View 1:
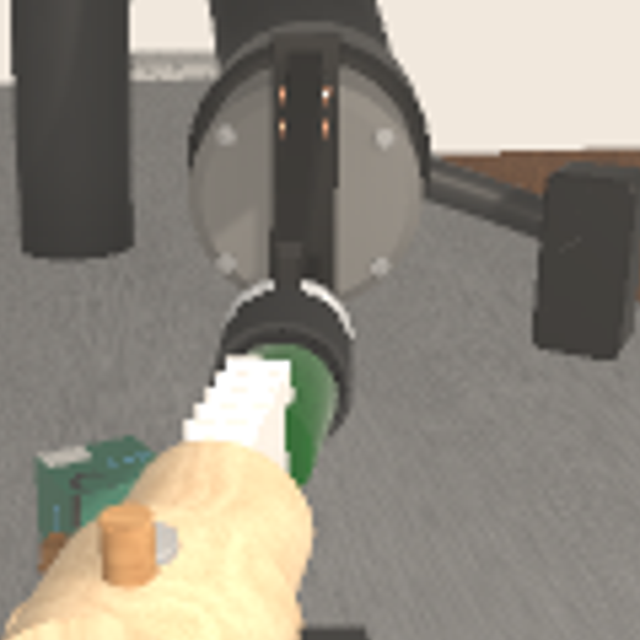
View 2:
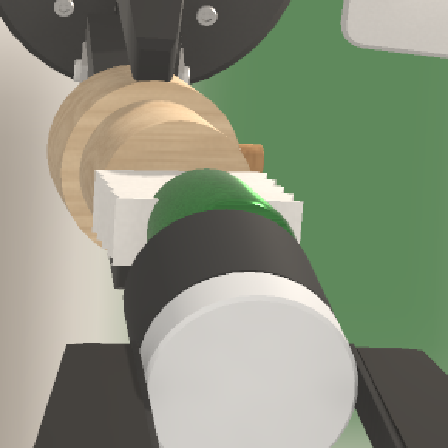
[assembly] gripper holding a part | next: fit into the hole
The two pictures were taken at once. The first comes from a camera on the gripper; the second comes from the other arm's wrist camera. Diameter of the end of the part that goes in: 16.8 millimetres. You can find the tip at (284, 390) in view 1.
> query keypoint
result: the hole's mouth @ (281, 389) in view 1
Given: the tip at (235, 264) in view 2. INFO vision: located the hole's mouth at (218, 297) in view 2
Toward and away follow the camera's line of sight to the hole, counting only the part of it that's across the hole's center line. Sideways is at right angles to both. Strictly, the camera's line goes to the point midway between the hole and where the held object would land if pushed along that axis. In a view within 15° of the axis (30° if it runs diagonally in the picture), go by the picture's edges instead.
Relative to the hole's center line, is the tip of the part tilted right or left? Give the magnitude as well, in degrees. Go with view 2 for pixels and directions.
Right, 7°
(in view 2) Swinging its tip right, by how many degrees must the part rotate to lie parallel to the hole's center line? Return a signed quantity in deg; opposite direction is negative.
-7
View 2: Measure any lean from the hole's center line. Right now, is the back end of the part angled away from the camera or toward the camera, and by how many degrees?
Away from the camera, 8 degrees
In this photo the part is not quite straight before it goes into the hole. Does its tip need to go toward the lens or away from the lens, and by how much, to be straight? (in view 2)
Away from the lens, 8°
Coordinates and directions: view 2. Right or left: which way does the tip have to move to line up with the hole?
Left
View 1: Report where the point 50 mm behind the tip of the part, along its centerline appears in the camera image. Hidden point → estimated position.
(196, 575)
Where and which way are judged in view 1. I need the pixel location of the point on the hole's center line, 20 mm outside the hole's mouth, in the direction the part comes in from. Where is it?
(275, 442)
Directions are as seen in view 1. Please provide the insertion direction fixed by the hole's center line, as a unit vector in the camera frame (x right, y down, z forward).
[0.07, -0.29, 0.95]
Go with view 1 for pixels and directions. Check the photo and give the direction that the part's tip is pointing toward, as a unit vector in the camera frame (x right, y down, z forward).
[0.23, -0.35, 0.91]
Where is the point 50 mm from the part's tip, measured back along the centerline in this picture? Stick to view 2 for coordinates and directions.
(162, 183)
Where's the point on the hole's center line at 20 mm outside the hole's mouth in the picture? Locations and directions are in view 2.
(197, 232)
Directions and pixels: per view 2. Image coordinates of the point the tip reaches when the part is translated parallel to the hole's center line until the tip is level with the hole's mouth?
(245, 291)
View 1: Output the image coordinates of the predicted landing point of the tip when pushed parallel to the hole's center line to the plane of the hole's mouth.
(286, 371)
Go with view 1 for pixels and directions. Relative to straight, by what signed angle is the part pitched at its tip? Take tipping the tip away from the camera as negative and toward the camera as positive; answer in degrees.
+5°
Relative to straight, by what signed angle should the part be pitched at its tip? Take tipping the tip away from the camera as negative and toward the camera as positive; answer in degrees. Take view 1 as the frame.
-5°
